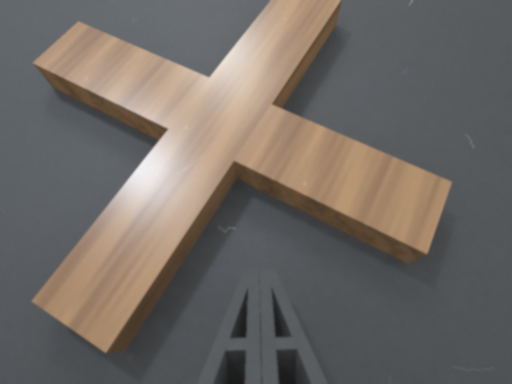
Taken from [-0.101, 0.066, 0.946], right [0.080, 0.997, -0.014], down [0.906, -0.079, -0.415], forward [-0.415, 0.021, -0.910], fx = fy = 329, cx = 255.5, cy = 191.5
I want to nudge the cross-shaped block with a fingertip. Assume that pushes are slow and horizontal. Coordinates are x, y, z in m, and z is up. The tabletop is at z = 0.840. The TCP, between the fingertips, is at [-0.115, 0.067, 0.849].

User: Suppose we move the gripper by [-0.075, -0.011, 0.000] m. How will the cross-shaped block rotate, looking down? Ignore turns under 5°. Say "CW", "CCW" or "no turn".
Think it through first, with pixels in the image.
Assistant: The push goes from [259, 287] to [213, 88].
In the image, it goes mostly up.
The center of mass is at [222, 127].
The push's line passes through the center of mass.
Pushing up, through the center of mass, slides it with almost no turn.
Answer: no turn
